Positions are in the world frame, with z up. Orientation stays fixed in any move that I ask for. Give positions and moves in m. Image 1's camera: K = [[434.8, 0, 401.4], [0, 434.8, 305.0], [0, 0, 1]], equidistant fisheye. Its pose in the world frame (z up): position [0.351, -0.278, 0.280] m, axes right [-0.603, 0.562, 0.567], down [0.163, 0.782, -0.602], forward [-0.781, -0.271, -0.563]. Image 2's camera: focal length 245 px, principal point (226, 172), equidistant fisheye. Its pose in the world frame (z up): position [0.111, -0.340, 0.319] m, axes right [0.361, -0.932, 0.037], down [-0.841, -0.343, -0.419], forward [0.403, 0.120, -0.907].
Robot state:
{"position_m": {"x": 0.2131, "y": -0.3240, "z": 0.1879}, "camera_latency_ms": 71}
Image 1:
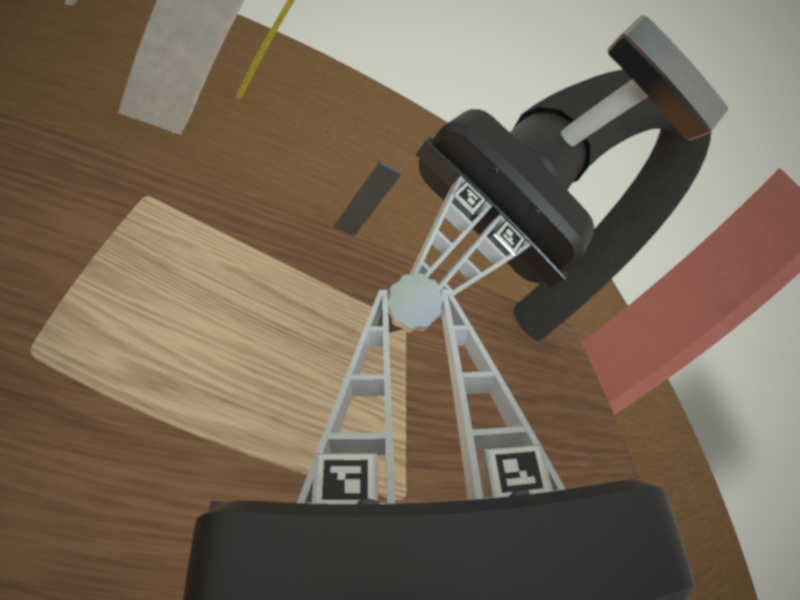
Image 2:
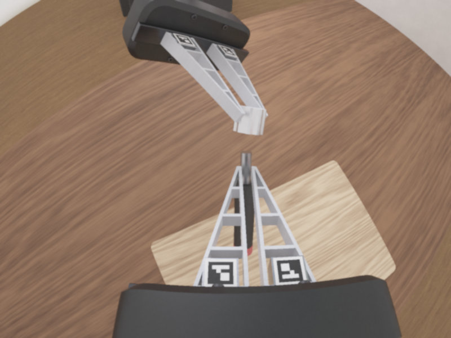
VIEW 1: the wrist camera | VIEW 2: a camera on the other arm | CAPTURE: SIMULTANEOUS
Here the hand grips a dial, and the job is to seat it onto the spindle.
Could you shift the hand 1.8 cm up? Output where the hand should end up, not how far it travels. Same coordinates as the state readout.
{"x": 0.2131, "y": -0.3240, "z": 0.2059}

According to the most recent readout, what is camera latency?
71 ms
